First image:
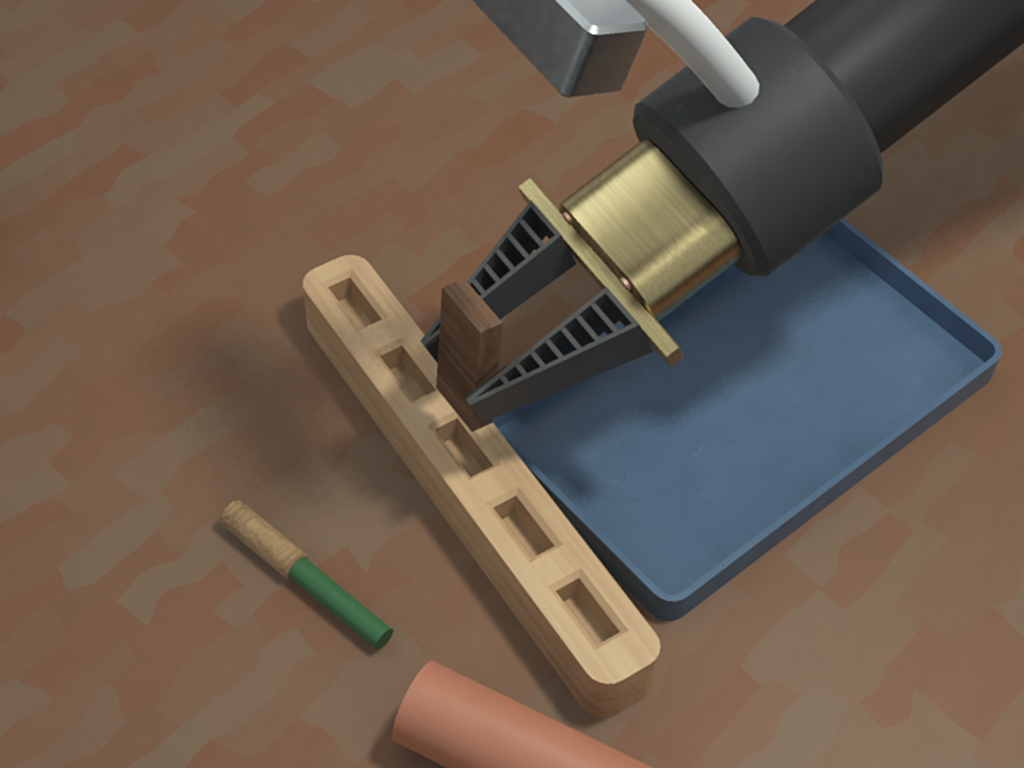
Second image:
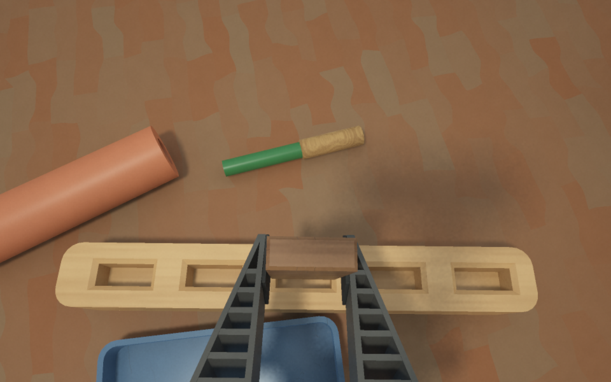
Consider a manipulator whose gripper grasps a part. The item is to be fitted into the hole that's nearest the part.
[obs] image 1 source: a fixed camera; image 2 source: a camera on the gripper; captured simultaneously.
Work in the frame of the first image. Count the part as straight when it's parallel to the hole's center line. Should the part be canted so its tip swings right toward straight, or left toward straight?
Right
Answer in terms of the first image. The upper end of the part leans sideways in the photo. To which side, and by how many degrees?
Right, 3°
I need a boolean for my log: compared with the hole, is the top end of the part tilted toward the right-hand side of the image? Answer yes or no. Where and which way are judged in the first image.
yes
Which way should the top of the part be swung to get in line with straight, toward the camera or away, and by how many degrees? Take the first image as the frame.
Toward the camera, 5°
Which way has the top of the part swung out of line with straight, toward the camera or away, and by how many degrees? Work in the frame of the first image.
Away from the camera, 5°
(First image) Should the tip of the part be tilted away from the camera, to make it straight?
Yes
